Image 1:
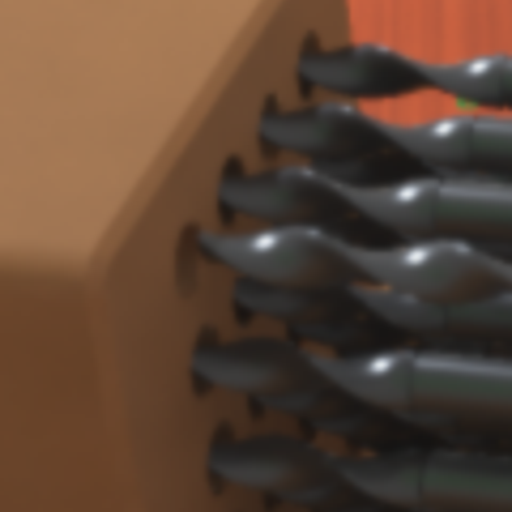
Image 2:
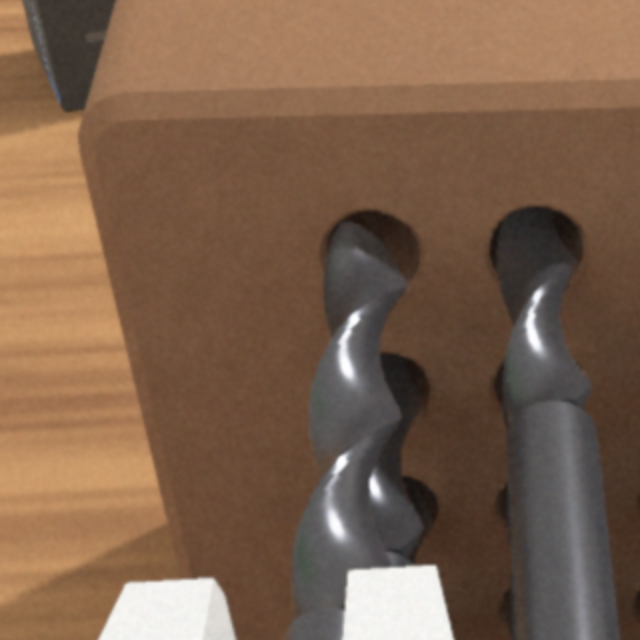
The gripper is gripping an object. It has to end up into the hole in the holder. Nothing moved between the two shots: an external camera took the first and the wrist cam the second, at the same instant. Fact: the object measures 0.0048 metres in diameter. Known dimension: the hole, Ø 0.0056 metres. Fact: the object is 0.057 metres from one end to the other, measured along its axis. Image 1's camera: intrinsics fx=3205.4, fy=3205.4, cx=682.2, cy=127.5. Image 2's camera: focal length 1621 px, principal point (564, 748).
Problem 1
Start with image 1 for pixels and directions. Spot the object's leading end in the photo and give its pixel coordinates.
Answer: (207, 248)
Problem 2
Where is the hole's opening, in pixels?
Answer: (189, 259)
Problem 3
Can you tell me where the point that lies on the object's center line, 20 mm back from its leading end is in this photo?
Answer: (455, 274)
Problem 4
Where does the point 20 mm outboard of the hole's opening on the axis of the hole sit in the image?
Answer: (436, 282)
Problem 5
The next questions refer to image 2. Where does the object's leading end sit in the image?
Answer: (368, 253)
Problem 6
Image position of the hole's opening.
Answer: (372, 257)
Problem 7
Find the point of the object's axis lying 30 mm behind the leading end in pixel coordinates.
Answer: (338, 615)
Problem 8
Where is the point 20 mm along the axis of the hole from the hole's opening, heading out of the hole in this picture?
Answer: (363, 472)
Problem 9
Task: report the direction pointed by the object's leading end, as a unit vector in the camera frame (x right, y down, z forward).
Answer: [-0.04, -0.75, 0.66]
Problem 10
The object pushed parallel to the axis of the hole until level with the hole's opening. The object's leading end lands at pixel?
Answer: (368, 236)
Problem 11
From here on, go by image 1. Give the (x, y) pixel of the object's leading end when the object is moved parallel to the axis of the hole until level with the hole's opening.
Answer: (186, 246)
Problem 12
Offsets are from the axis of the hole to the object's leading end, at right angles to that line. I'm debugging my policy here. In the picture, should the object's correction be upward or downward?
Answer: Downward
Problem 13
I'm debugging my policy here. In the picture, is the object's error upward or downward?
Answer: Upward
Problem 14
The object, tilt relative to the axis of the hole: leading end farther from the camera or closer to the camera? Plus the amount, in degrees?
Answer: Farther, 1°
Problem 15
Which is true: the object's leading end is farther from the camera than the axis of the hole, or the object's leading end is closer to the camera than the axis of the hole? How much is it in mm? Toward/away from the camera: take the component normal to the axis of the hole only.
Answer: Closer, 1 mm
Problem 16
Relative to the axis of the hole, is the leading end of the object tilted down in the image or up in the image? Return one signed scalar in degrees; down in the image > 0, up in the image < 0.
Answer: -1
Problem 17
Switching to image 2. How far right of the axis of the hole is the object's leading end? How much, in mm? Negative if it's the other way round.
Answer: 0
